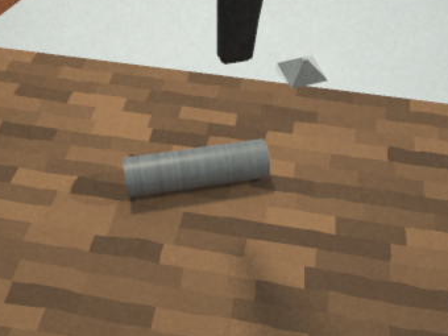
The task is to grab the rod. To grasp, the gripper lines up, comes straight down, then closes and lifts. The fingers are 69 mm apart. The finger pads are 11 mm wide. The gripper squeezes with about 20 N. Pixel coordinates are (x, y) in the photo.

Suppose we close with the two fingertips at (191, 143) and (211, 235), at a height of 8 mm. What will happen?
It's held firmly, and lifts cleanly.
